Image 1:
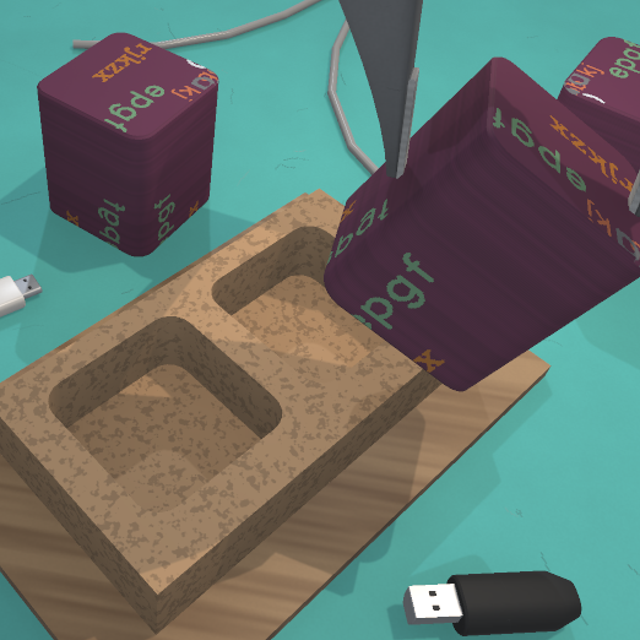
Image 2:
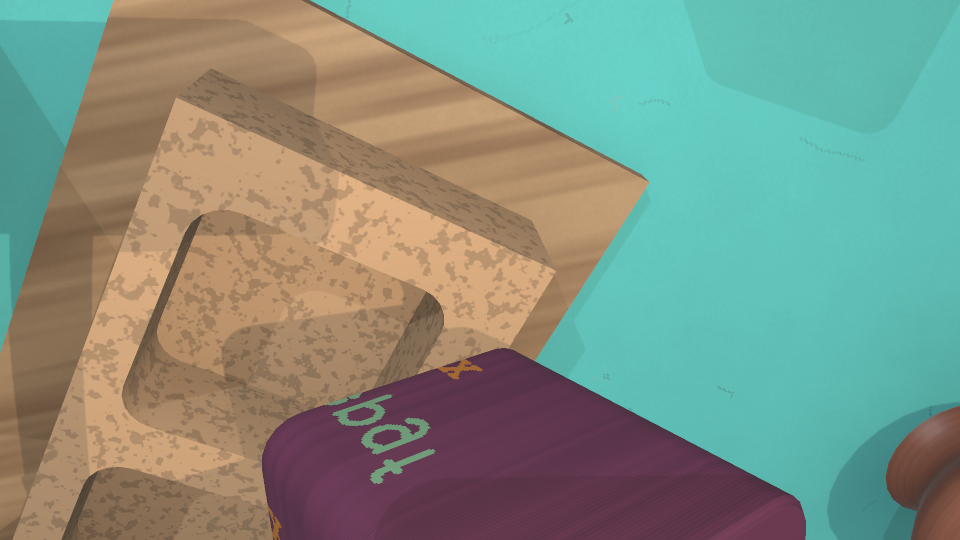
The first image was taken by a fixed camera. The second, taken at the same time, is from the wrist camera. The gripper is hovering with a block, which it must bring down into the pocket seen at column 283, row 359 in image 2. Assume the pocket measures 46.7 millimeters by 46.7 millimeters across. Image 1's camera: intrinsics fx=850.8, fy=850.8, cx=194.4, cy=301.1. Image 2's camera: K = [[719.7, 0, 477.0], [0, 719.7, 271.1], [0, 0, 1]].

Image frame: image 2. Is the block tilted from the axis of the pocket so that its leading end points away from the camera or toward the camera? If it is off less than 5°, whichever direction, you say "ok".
Away
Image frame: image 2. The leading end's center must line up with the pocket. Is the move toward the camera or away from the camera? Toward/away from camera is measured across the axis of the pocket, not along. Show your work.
Image 2: leading end at [413, 505], pocket at [283, 359]
Image 1: leading end at [403, 290], pocket at [315, 298]
Let g be the gap along the axis, d the offset away from image 2's camera, and s the offset to the right in image 2
s ≈ 23.6 mm
In image 2 it looks 18.6 mm out along the axis: 0.55 g + 0.83 d - 0.13 s = 18.6
In image 1 it looks 6.8 mm out along the axis: 0.68 g - 0.72 d - 0.16 s = 6.8
Solving: g = 25.4 mm, d = 9.3 mm
Answer: Toward
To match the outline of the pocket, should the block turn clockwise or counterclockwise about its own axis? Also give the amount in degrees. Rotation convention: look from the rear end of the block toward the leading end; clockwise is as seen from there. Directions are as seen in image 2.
Clockwise, 28°
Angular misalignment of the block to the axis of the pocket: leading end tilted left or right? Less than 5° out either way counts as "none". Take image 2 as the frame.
Left
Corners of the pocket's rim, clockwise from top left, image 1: [201, 290], [310, 219], [429, 305], [321, 391]
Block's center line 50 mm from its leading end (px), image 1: [563, 160]
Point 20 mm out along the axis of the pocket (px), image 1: [326, 249]
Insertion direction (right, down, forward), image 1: [-0.05, 0.66, 0.75]
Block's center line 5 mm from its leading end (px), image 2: [429, 521]
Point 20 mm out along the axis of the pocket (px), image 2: [267, 429]
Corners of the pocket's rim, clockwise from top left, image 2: [199, 195], [457, 303], [350, 490], [111, 415]
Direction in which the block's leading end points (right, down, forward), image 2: [-0.56, -0.23, 0.80]
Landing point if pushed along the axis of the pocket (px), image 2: [408, 408]
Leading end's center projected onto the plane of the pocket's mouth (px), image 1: [381, 352]
